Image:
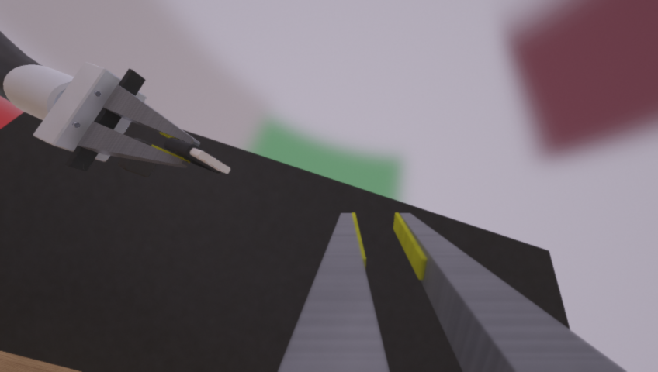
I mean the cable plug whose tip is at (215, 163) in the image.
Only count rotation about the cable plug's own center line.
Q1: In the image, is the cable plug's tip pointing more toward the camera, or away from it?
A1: Toward
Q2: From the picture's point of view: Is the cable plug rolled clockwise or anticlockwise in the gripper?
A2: Clockwise
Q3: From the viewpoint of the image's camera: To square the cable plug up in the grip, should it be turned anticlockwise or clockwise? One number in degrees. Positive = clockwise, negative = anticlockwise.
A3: -3
